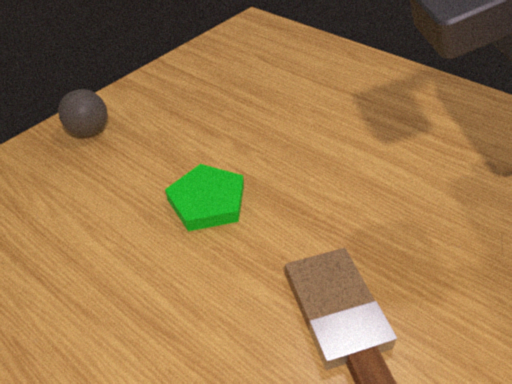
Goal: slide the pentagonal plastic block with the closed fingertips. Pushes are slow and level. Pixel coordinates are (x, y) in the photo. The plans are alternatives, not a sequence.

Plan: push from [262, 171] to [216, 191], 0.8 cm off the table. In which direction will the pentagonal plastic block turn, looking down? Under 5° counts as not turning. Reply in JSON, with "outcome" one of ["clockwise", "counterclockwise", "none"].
{"outcome": "none"}

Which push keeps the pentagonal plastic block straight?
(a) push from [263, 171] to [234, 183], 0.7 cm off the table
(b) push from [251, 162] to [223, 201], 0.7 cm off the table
(a)

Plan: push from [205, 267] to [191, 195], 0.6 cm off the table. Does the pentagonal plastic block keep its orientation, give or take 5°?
No.

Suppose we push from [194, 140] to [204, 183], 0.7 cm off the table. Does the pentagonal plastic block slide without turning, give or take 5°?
Yes.
